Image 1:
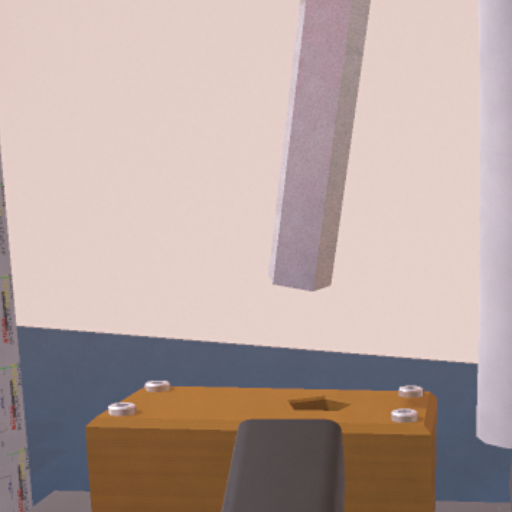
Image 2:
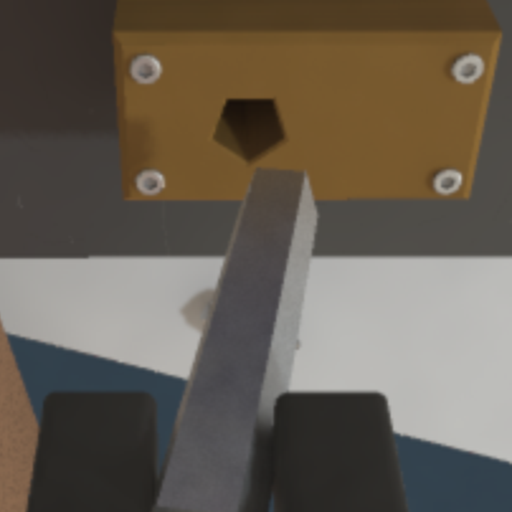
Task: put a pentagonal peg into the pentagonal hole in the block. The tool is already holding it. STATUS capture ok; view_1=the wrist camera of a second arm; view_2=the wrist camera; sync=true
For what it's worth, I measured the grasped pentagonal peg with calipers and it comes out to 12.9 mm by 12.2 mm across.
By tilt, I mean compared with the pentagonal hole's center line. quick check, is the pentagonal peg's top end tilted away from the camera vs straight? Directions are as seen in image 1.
no

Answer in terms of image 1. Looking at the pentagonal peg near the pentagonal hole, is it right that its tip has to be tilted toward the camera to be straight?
Yes

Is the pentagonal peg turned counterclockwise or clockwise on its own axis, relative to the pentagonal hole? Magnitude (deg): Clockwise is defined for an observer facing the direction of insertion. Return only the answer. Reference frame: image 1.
0°
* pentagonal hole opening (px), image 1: [320, 403]
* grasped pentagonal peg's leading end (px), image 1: [297, 282]
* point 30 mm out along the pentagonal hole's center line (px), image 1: [318, 256]
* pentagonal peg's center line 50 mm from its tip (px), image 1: [331, 14]
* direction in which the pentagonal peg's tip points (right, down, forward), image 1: [-0.17, 0.92, 0.36]
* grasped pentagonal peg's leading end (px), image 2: [279, 200]
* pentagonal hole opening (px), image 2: [248, 129]
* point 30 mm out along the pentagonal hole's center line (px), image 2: [255, 221]
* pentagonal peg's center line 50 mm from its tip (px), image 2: [238, 373]
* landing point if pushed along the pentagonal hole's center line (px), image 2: [271, 126]
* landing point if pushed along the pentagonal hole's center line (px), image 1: [300, 403]

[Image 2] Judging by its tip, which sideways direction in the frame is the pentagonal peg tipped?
Right

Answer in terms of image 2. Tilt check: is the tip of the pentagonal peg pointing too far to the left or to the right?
right

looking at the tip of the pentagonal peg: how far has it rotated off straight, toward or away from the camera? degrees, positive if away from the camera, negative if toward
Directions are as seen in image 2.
+8°
